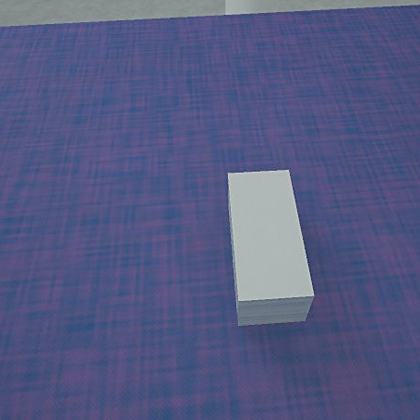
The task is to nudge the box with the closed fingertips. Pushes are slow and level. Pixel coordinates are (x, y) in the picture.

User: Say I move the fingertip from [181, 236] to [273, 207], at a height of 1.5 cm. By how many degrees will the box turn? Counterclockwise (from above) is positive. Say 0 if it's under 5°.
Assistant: -46
